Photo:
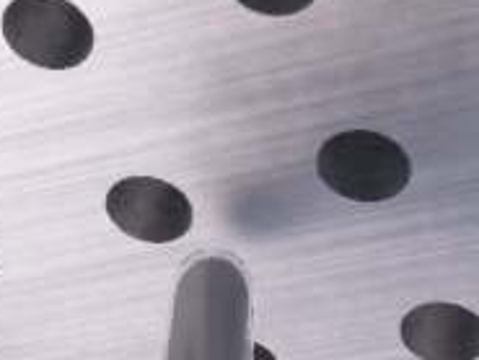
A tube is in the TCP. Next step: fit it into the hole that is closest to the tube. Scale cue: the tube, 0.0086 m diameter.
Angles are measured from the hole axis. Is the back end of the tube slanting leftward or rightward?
It slants rightward.
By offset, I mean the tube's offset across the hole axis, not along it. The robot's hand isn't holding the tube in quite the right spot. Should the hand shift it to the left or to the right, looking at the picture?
It should shift it to the left.
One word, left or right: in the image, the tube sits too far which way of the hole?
right
